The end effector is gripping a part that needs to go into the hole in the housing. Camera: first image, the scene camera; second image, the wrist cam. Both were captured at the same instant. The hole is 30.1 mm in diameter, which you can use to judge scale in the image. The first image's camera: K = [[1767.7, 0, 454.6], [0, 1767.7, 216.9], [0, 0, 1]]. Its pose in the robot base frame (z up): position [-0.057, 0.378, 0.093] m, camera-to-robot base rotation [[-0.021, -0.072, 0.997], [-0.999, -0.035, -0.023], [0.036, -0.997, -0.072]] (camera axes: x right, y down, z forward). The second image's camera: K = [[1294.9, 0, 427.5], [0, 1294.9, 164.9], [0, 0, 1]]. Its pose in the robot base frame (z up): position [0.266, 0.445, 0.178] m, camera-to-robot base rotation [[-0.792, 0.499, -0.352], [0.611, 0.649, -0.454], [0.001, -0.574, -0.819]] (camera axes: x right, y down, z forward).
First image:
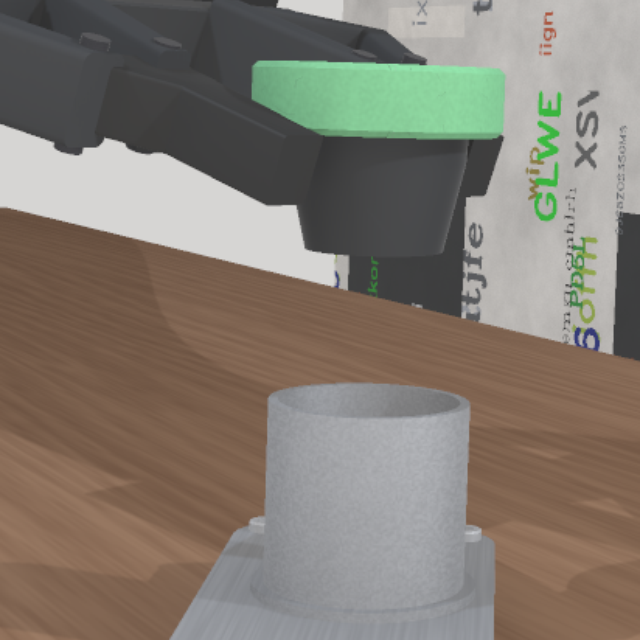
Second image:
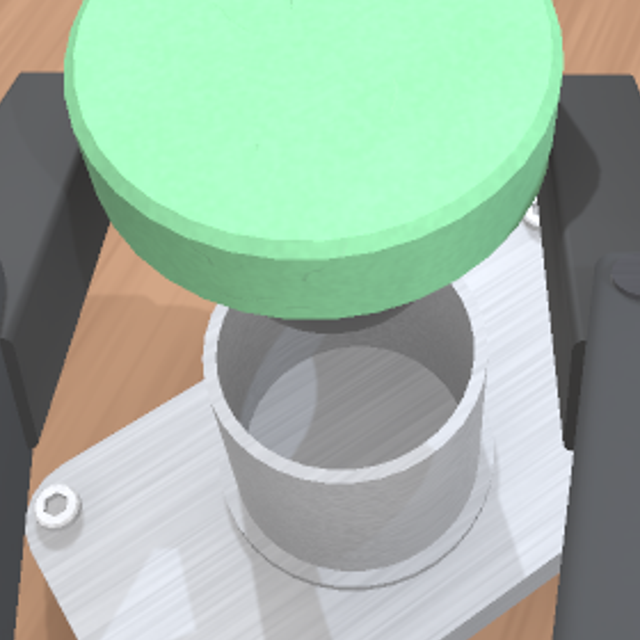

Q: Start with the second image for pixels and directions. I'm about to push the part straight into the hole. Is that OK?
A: Yes. It's lined up and straight, so push it straight in.

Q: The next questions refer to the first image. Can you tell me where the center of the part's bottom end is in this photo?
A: [373, 249]

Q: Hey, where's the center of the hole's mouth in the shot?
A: [369, 399]

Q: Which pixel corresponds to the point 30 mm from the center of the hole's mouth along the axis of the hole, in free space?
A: [375, 218]

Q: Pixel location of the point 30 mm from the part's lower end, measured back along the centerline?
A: [379, 66]

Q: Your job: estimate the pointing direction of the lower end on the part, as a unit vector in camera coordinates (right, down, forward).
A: [-0.03, 1.00, 0.08]

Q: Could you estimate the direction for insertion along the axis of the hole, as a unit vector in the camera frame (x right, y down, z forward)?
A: [-0.04, 1.00, 0.07]

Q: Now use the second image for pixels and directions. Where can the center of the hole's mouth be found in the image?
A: [345, 347]

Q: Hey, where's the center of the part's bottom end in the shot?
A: [334, 234]

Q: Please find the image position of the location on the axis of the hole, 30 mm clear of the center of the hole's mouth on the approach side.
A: [330, 206]

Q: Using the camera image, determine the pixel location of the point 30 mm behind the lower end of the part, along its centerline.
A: [314, 40]

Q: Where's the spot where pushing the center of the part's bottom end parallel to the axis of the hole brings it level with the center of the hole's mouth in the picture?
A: [346, 347]

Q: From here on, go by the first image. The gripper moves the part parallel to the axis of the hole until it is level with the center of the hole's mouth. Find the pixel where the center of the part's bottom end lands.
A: [368, 400]
